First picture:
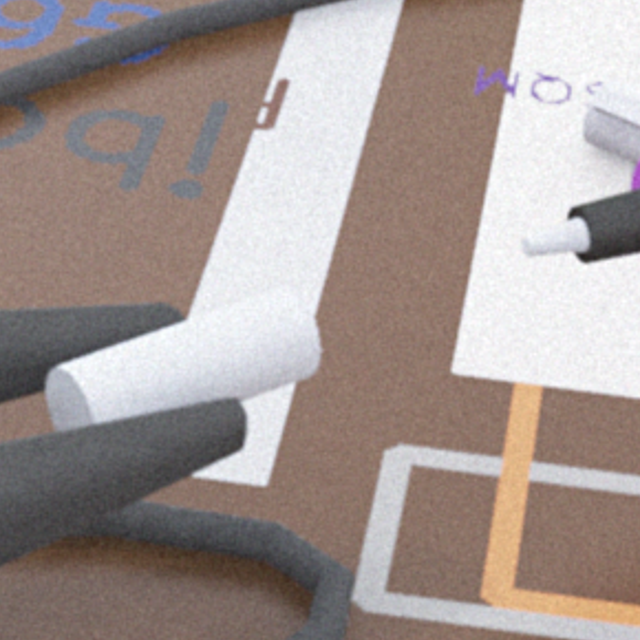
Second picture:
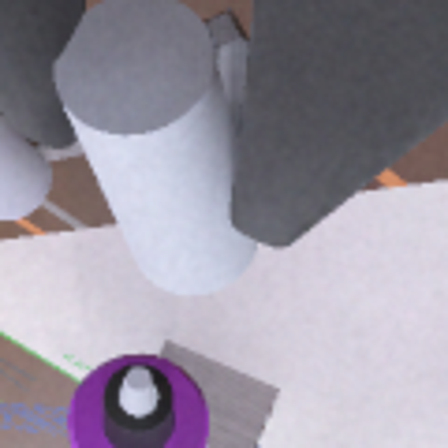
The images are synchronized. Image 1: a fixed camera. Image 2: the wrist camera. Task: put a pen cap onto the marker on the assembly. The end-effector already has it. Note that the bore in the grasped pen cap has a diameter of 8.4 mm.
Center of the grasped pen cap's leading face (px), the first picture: [295, 332]
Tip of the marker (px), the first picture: [526, 247]
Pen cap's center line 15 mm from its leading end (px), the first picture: [181, 374]
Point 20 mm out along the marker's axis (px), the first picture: [368, 284]
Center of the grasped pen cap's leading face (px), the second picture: [195, 236]
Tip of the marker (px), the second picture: [138, 379]
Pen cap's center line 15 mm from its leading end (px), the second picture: [166, 155]
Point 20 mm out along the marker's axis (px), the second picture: [138, 319]
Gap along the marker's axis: 27.6 mm
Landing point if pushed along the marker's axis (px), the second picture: [186, 332]
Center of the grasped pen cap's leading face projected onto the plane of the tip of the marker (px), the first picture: [512, 280]

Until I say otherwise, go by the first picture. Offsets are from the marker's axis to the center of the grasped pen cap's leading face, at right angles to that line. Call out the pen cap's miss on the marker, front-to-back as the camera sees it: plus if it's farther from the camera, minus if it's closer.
+5.6 mm

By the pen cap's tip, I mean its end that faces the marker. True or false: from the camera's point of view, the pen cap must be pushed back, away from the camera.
False

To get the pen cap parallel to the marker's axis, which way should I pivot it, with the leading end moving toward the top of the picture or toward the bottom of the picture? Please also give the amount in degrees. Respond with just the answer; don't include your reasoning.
Down, 6 degrees

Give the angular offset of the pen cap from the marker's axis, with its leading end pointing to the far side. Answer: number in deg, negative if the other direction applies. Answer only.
+9

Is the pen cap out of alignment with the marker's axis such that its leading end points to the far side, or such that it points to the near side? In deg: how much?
Far side, 9 degrees

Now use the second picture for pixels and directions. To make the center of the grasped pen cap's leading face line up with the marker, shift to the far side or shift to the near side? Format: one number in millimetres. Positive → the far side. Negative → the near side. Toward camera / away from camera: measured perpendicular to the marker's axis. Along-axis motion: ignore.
-4.9

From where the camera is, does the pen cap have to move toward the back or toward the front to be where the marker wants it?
front
